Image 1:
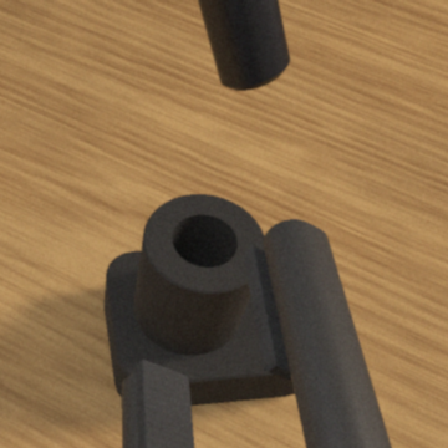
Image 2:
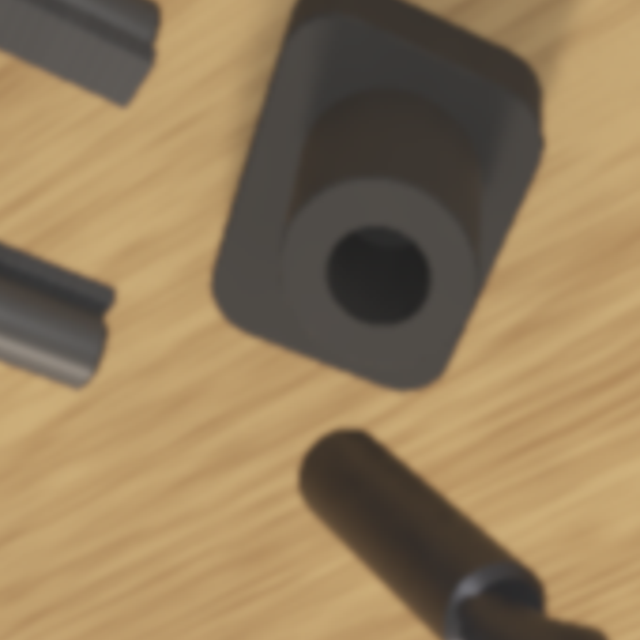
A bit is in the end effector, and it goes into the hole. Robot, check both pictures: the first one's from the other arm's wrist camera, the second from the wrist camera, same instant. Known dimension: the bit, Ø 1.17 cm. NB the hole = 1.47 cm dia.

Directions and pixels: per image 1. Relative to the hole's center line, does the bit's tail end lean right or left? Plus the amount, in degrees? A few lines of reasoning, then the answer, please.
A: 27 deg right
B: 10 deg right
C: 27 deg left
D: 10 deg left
Leading end at (256, 76)
10 mm back along its center line: (241, 16)
If it were straight, that would be at (270, 23)
The difference has a component of 29.9 px left
At about 6.48 px/mm, that's 29.9 / 6.48 = 4.6 mm
Its tail end leans asin(4.6 / 10) = 27° that way, so its leading end points right
Final answer: C
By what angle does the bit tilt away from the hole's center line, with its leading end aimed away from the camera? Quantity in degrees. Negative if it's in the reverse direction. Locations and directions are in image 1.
-12
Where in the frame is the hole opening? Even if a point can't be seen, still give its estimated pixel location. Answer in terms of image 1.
(205, 240)
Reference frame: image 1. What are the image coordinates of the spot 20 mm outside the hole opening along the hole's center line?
(221, 178)
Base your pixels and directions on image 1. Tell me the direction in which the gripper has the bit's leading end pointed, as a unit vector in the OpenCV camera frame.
[0.35, 0.71, 0.61]
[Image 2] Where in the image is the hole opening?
(378, 277)
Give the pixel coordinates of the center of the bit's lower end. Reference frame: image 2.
(340, 471)
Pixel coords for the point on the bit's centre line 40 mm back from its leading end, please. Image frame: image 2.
(493, 614)
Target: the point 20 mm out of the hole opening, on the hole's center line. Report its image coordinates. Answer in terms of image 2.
(368, 354)
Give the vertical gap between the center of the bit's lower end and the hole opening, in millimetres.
46.1 mm
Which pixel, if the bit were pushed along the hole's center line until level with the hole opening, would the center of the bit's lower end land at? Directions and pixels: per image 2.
(367, 277)
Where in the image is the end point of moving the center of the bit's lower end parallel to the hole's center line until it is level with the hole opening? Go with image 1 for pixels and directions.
(209, 245)
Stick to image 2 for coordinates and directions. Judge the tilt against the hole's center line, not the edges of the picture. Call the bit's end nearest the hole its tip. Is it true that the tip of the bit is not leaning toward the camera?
Yes
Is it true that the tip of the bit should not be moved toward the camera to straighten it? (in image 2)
No
